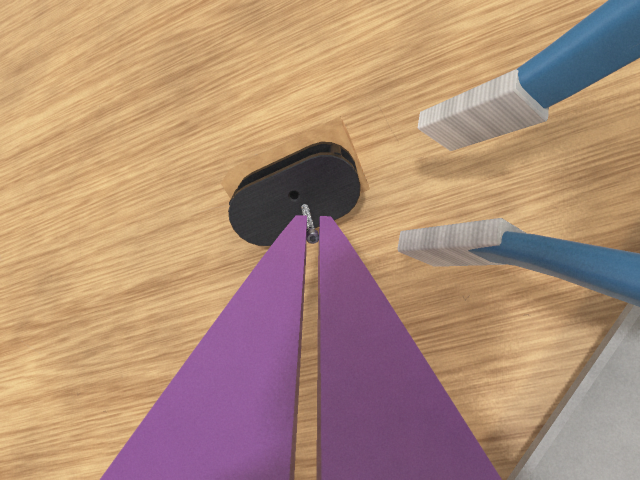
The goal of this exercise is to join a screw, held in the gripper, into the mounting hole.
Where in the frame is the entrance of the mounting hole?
[294, 196]

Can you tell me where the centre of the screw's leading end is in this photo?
[304, 207]

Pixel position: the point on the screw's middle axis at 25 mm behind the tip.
[313, 238]

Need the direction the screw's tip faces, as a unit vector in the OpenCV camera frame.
[-0.15, -0.51, 0.85]

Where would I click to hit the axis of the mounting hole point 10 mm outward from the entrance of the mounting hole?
[292, 206]

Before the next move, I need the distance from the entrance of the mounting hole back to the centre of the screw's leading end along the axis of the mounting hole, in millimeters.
4.6 mm

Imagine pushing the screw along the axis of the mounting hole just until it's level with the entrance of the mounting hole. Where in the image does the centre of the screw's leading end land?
[305, 202]

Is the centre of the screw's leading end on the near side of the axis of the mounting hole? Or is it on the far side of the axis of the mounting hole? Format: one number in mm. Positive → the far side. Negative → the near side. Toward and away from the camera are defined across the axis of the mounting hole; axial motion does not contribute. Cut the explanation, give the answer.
2.4

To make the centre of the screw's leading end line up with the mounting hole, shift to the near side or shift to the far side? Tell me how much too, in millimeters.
near side, 2.4 mm

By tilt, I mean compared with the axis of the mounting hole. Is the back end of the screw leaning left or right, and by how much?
Right, 9°

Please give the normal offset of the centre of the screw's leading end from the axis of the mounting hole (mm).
5.4 mm
